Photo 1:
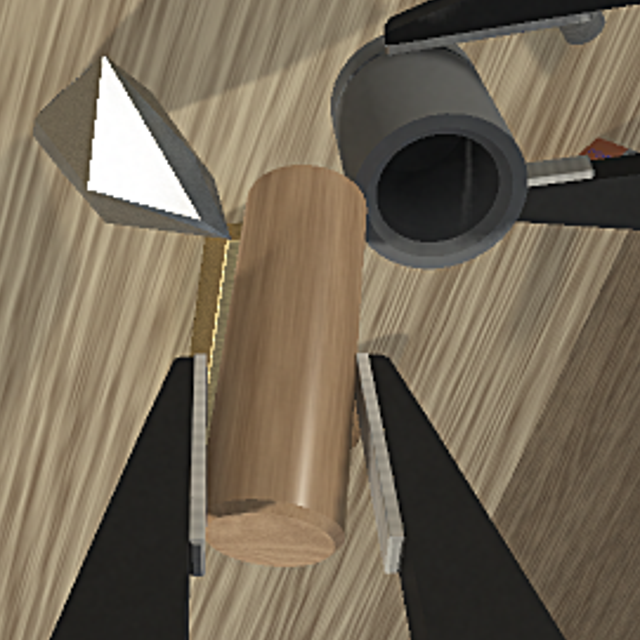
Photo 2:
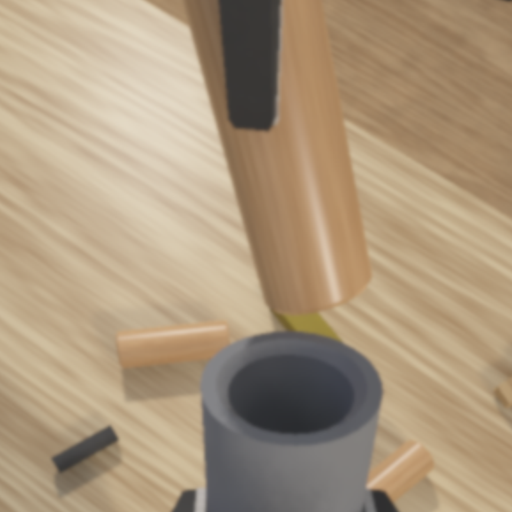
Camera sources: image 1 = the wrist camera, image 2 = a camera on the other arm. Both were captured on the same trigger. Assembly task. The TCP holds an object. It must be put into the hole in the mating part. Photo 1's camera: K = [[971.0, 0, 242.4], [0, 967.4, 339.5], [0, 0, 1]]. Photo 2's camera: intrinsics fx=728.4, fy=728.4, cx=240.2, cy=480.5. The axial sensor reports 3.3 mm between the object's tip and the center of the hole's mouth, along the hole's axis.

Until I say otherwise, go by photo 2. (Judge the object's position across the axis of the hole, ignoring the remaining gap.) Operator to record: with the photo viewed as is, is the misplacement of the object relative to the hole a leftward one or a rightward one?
Rightward
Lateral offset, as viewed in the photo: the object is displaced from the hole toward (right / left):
Right
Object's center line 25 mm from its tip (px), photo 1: (294, 315)
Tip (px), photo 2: (318, 293)
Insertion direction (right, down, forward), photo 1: [-0.02, -0.61, 0.80]
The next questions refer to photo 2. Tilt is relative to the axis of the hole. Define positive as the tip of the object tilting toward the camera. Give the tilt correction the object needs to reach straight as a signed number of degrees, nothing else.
-11
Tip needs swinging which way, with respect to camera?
Away from the camera.
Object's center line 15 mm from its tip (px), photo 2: (301, 216)
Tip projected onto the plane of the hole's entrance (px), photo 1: (305, 193)
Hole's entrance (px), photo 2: (291, 383)
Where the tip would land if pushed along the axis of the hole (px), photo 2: (317, 308)
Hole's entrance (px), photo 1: (439, 195)
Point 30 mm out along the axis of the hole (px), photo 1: (474, 289)
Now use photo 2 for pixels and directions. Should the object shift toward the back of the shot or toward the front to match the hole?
Toward the front
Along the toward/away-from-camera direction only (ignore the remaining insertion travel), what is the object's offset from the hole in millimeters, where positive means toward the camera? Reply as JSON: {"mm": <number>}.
{"mm": -23.9}
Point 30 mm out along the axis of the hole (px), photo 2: (301, 218)
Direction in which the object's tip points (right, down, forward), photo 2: [0.27, 0.80, 0.53]
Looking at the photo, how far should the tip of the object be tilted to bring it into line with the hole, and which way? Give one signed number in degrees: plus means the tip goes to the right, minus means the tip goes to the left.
-17°
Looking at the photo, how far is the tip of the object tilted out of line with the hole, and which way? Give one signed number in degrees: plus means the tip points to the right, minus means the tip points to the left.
17°
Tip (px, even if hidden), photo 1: (306, 202)
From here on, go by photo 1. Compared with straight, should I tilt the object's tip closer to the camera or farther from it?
Farther from the camera.
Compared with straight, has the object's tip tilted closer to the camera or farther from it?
Closer to the camera.
